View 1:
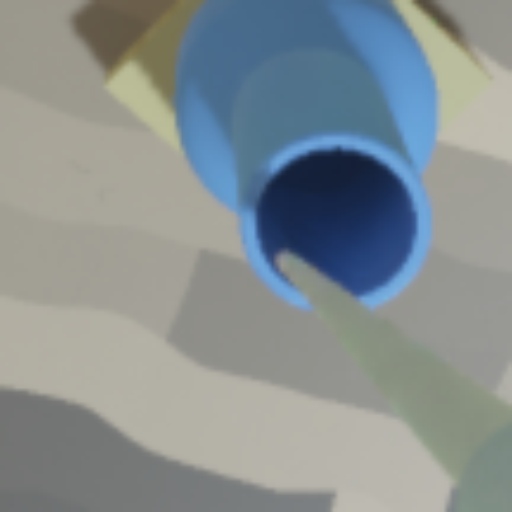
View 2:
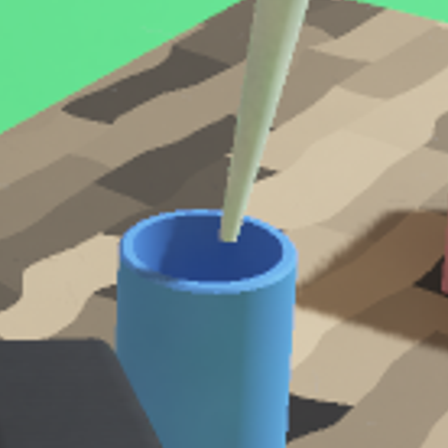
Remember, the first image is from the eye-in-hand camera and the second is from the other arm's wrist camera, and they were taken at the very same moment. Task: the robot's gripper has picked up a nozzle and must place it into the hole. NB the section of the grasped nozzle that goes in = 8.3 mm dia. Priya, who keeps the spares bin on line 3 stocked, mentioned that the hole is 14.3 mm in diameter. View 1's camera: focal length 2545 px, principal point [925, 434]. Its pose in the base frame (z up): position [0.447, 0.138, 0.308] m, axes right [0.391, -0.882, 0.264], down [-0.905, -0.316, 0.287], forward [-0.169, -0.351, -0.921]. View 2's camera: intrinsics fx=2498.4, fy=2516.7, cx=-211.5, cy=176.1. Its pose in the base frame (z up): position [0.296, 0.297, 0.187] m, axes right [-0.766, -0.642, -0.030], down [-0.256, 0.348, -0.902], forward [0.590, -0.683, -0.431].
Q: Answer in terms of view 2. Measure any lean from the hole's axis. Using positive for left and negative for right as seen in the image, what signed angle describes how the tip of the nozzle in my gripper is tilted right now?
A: 10°

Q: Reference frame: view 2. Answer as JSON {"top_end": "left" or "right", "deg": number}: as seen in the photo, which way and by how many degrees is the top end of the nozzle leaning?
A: {"top_end": "right", "deg": 10}

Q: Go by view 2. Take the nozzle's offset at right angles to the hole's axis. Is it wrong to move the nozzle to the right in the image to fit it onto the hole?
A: Yes

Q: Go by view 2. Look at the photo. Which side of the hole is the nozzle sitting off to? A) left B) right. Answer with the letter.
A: B

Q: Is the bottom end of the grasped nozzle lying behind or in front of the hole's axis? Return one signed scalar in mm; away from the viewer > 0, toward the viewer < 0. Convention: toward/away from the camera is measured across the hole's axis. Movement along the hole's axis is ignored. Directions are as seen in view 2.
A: -5.0

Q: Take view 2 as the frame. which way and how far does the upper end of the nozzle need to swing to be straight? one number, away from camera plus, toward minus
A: -17°

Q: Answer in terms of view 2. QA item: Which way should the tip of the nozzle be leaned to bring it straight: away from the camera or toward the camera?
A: The tip should be leaned 17° away from the camera.
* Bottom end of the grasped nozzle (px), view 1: [285, 260]
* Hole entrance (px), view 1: [336, 224]
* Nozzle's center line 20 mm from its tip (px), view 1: [370, 339]
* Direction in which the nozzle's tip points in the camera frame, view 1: [-0.54, -0.38, 0.75]
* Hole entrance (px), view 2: [207, 247]
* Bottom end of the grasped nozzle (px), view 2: [227, 240]
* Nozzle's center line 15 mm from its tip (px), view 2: [263, 82]
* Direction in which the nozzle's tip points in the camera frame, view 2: [-0.19, 0.96, 0.18]
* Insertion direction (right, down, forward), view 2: [0.03, 0.90, 0.43]
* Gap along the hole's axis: 3.4 mm
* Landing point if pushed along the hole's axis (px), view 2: [225, 272]
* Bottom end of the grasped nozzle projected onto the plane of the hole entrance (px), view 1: [284, 252]

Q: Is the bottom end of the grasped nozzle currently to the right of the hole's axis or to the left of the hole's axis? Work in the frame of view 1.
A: Left

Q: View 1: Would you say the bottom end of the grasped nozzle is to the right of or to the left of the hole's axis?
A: Left
